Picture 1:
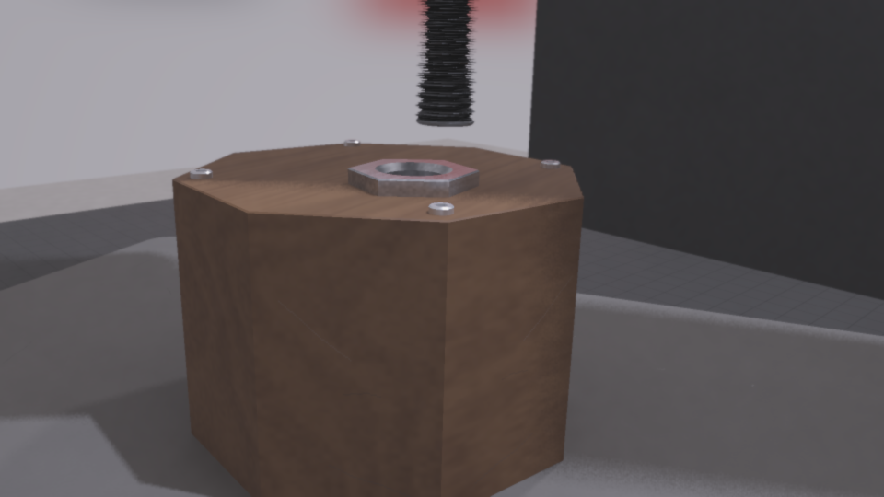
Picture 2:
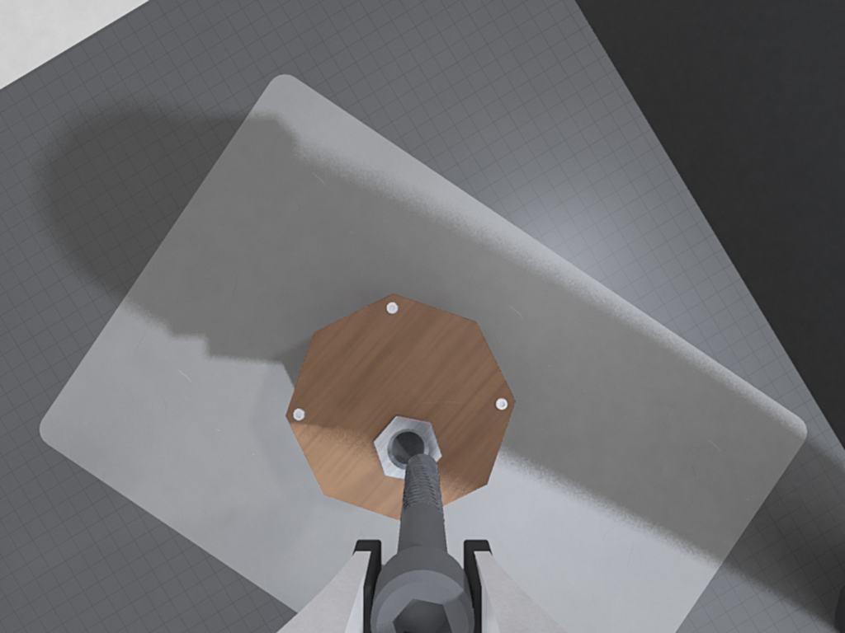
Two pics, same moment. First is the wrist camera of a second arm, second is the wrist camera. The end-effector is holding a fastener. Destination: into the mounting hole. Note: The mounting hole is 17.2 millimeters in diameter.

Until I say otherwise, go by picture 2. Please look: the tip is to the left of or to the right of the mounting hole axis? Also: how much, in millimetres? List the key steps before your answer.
Tip at (422, 469), mounting hole at (407, 449)
Gap along the axis ≈ 12.8 mm
Pushed straight in, it lands at (422, 458)
Its miss has a component of 14.7 px to the right
Scale that way ≈ 1.96 px/mm
Offset = 14.7 / 1.96 = 7.5 mm
Answer: right, 7.5 mm
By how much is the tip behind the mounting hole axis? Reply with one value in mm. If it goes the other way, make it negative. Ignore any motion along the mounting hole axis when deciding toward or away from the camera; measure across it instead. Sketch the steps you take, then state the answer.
Picture 2: tip at (422, 469), mounting hole at (407, 449)
Picture 1: tip at (445, 123), mounting hole at (413, 168)
Let g be the gap along the axis, d the offset away from picture 2's camera, and s the offset to the right in picture 2
s ≈ 7.5 mm
In picture 2 it looks 8.2 mm out along the axis: 0.35 g + 0.94 d - 0.05 s = 8.2
In picture 1 it looks 12.0 mm out along the axis: 0.98 g - 0.18 d + 0.03 s = 12.0
Solving: g = 12.8 mm, d = 4.4 mm
Answer: 4.4
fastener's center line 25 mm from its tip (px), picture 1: (447, 25)
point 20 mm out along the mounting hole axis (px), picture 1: (414, 94)
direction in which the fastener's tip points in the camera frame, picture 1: [-0.03, 0.96, 0.28]
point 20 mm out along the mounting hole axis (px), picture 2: (406, 465)
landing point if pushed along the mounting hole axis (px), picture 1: (443, 171)
